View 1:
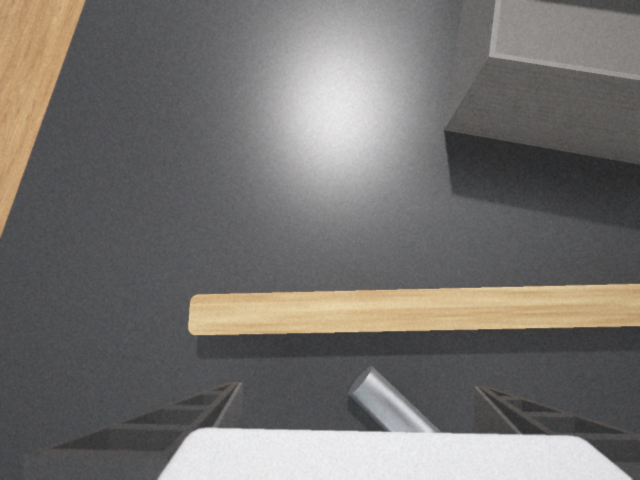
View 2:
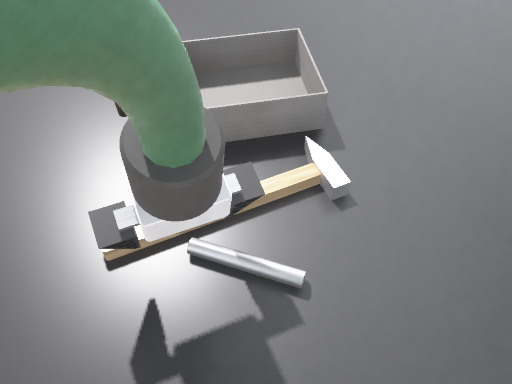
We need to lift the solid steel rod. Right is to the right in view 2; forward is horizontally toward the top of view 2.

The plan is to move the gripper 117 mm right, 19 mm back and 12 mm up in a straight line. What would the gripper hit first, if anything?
Nothing
